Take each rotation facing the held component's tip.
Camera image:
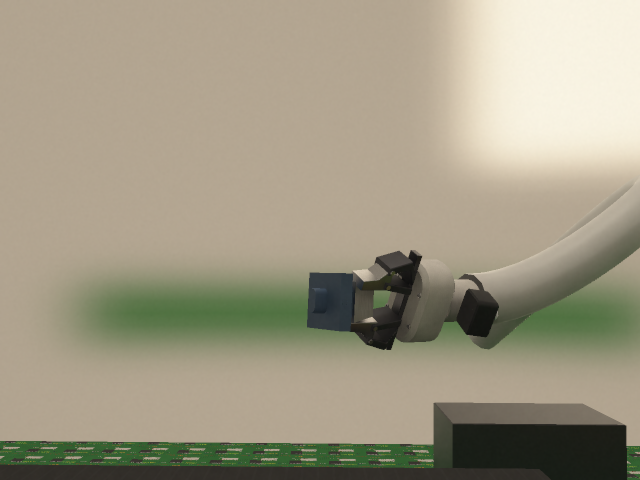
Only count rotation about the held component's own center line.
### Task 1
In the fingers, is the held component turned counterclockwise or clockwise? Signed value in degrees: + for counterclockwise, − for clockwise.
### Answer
27

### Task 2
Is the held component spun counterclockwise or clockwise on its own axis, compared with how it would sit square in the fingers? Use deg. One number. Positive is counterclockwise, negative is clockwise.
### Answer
27
